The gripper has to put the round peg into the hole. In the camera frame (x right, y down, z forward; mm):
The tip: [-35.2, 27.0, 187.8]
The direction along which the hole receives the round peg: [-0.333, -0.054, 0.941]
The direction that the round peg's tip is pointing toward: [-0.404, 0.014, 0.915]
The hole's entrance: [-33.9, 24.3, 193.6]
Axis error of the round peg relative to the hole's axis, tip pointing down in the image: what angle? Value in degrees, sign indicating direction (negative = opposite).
3.8
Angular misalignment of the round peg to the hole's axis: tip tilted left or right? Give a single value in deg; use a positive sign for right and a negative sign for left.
-4.4
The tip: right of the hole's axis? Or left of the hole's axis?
left
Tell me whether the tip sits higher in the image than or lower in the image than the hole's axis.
lower
